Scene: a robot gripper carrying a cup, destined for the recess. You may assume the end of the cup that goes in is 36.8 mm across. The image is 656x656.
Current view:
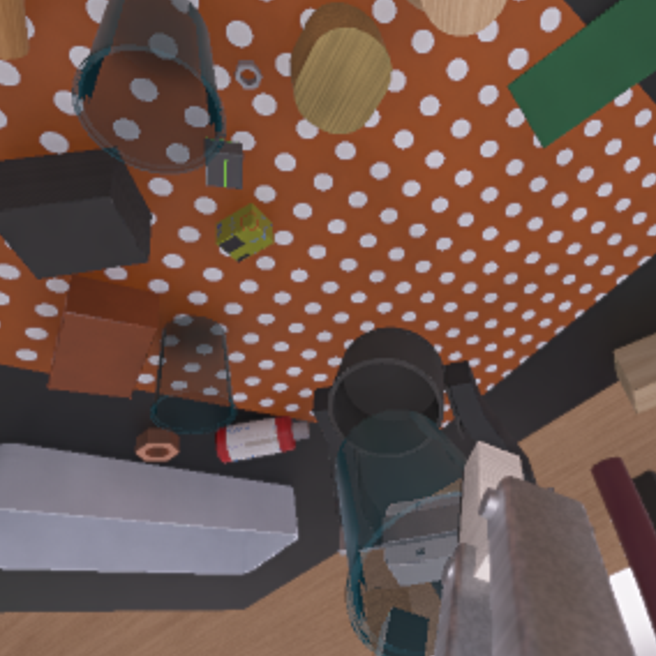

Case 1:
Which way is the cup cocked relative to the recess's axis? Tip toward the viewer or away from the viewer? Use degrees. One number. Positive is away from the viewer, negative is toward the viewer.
+12
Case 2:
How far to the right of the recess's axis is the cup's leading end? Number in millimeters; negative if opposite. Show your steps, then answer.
Tip at (393,463), recess at (386,410)
Gap along the axis ≈ 33.6 mm
Pushed straight in, it lands at (401,409)
Its miss has a component of 14.9 px to the right
Scale that way ≈ 2.69 px/mm
Offset = 14.9 / 2.69 = 5.5 mm
Answer: +5.5
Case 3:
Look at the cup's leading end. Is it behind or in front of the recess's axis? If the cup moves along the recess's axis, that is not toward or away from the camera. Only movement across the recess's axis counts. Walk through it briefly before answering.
Tip at (393,463), recess at (386,410)
Gap along the axis ≈ 33.6 mm
Pushed straight in, it lands at (401,409)
Its miss has a component of 3.5 px toward the viewer
Scale that way ≈ 2.29 px/mm
Offset = 3.5 / 2.29 = 1.5 mm
Answer: In front
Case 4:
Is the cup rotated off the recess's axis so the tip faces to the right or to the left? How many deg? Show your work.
Tip at (393,463)
50 mm back along its center line: (436,553)
If it were straight, that would be at (376,586)
The difference has a component of 53.7 px to the right
At about 4.13 px/mm, that's 53.7 / 4.13 = 13.0 mm
Its back end leans asin(13.0 / 50) = 15° that way, so its tip points to the left
Answer: 15° left
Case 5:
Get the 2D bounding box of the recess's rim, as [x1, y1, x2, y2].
[332, 363, 438, 454]
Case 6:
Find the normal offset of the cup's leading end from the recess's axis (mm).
5.8
